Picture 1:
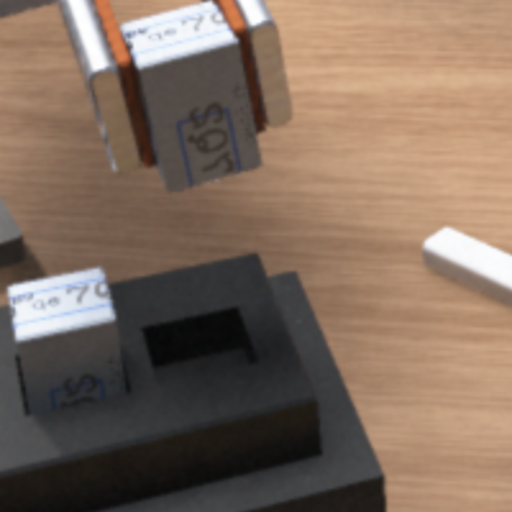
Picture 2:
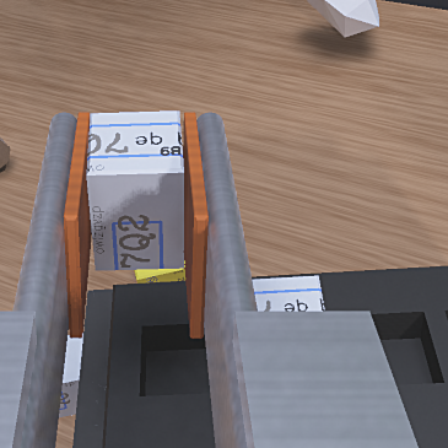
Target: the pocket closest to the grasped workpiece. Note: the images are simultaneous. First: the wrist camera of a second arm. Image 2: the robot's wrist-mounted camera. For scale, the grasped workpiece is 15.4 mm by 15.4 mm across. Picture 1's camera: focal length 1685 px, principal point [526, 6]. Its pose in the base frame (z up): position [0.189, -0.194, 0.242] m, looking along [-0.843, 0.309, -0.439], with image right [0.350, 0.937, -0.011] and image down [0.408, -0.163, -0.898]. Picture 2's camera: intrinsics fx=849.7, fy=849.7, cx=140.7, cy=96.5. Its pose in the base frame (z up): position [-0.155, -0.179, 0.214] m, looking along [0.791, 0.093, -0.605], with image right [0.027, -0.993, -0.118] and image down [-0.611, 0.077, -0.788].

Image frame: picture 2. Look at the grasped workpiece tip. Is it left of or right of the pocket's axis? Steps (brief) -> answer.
Leading end at [139, 238], pocket at [181, 357]
Gap along the axis ≈ 35.9 mm
Pushed straight in, it lands at [160, 358]
Its miss has a component of 21.2 px left
Scale that way ≈ 4.85 px/mm
Offset = 21.2 / 4.85 = 4.4 mm
So: left
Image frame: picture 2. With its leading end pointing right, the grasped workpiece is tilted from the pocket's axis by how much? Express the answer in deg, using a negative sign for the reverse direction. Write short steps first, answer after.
Leading end at [139, 238]
20 mm back along its center line: [135, 156]
If it were straight, that would be at [125, 156]
The difference has a component of 10.4 px right
At about 6.0 px/mm, that's 10.4 / 6.0 = 1.7 mm
Its top leans asin(1.7 / 20) = 5° that way, so its leading end points left
So: -5
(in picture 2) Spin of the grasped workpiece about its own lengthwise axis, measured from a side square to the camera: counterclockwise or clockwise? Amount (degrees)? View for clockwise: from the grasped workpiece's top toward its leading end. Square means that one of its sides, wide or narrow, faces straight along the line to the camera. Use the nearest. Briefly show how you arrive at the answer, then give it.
Across its leading end, its midline runs from [99, 239] to [179, 237]
Square to the camera, that would run from [99, 240] to [179, 236]
So it's rolled about 1° clockwise
So: 1 degree clockwise
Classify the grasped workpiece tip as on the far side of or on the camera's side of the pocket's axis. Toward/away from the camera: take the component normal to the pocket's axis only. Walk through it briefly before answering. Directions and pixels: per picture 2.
Picture 2: leading end at [139, 238], pocket at [181, 357]
Picture 1: leading end at [205, 159], pocket at [199, 344]
Let g be the gap along the axis, d the offset away from picture 2's camera, and s the offset to the right in picture 2
s ≈ -4.4 mm
In picture 2 it looks 21.5 mm out along the axis: 0.58 g + 0.81 d + 0.02 s = 21.5
In picture 1 it looks 29.1 mm out along the axis: 0.8 g - 0.58 d - 0.15 s = 29.1
Solving: g = 36.1 mm, d = 0.8 mm
So: far side
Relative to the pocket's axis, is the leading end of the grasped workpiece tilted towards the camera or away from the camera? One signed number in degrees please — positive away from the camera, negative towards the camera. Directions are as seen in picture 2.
1
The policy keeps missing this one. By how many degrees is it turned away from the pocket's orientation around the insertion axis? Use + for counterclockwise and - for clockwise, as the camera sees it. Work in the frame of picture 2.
2°
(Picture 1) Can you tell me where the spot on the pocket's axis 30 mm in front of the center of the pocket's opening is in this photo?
[181, 195]
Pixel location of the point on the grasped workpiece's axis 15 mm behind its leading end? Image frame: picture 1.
[187, 79]
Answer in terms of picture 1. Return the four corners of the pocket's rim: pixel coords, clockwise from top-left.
[141, 327], [238, 306], [258, 362], [157, 386]
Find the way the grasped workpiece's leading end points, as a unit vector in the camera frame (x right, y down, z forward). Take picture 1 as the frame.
[0.09, 0.88, 0.46]
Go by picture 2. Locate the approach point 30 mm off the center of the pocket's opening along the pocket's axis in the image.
[167, 260]
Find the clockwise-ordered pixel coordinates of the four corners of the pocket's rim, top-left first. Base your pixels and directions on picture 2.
[141, 326], [220, 322], [224, 392], [139, 396]
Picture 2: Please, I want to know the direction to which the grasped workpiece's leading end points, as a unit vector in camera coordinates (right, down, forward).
[0.03, 0.79, 0.61]
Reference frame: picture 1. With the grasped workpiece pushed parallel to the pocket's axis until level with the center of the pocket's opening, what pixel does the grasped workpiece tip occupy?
[225, 339]
